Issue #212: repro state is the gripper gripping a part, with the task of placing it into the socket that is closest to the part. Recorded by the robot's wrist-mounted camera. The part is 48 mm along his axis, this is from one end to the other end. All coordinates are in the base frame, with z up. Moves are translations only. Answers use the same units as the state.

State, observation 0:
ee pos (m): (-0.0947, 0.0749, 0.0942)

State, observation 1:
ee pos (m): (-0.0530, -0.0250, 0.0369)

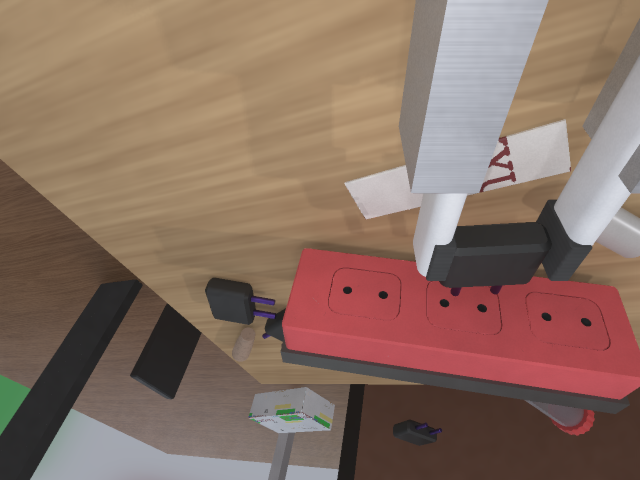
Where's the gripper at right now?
(-0.0530, -0.0250, 0.0369)
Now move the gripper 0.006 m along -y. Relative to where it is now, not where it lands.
(0.0000, -0.0060, 0.0000)
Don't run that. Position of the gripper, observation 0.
(-0.0947, 0.0749, 0.0942)
